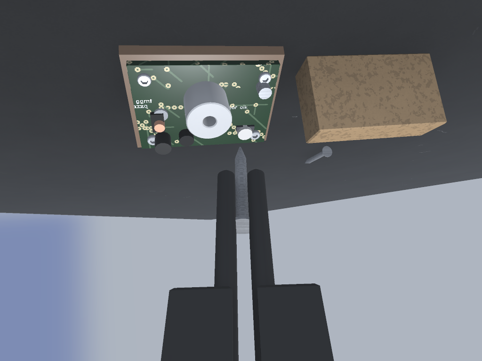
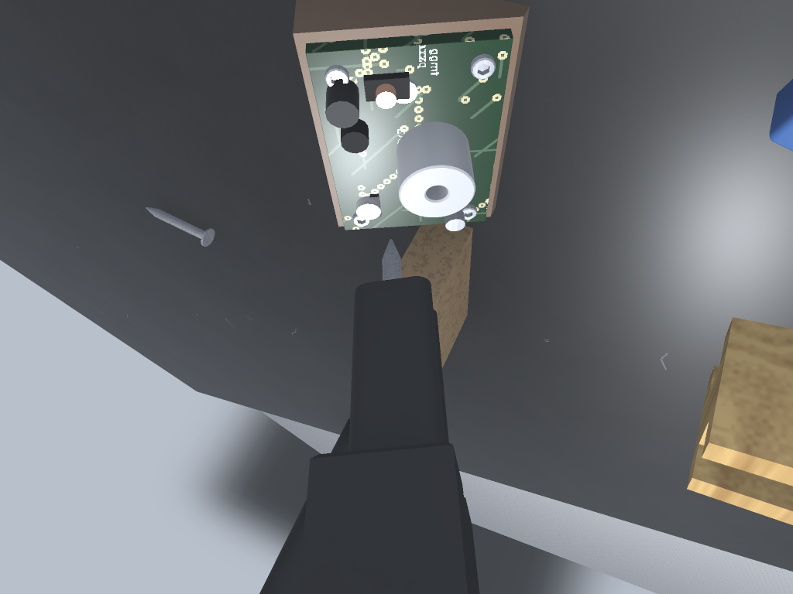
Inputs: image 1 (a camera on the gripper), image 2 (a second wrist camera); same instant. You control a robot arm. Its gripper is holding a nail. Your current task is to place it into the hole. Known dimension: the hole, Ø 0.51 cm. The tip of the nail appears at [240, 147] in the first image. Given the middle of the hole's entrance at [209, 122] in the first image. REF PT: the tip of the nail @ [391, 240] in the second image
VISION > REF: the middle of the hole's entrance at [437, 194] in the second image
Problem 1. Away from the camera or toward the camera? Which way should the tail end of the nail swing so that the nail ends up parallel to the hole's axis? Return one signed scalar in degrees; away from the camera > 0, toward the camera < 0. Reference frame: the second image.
9.3
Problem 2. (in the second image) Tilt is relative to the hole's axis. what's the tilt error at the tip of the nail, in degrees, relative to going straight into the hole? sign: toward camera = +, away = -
-9.3°
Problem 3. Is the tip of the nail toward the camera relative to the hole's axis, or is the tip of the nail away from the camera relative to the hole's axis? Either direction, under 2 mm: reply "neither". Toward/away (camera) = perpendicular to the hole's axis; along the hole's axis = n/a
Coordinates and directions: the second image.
away
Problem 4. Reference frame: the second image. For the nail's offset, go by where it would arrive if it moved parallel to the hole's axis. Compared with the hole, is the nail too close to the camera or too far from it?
Too far
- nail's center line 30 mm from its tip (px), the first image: [242, 207]
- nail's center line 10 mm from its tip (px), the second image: [391, 269]
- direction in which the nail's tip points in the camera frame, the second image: [-0.02, -0.77, 0.64]
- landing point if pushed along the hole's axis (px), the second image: [390, 230]
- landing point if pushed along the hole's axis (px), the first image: [238, 142]
